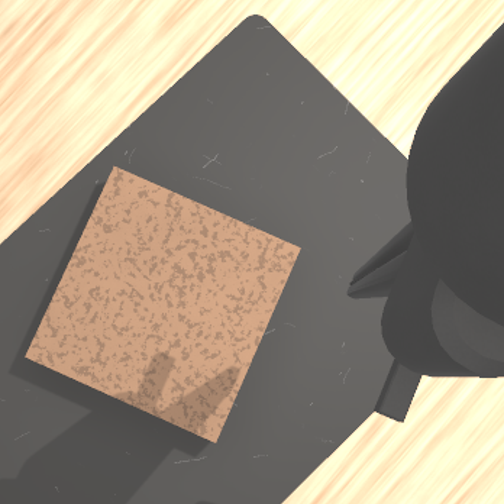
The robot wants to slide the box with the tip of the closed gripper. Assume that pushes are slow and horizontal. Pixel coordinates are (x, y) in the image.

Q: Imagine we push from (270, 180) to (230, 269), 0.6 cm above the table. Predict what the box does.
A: It slides, and turns clockwise by about 10° (seen from above).
